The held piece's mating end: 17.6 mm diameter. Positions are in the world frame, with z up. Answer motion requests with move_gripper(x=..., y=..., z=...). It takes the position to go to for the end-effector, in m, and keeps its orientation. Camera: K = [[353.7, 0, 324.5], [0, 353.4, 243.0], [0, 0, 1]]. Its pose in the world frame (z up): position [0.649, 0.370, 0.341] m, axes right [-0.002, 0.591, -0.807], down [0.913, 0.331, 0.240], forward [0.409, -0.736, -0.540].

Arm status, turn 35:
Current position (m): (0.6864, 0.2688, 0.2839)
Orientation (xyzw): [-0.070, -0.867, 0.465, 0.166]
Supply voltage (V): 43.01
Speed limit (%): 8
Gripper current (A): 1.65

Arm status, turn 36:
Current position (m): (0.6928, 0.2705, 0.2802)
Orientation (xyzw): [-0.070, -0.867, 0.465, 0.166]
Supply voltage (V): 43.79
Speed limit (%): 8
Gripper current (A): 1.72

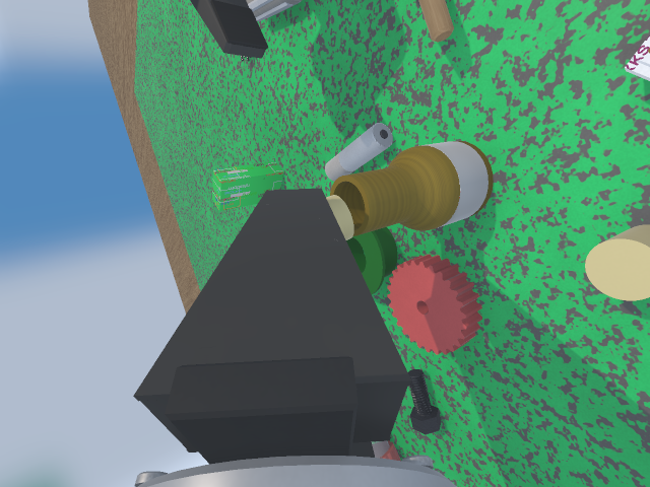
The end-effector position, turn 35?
(0.6864, 0.2688, 0.2839)
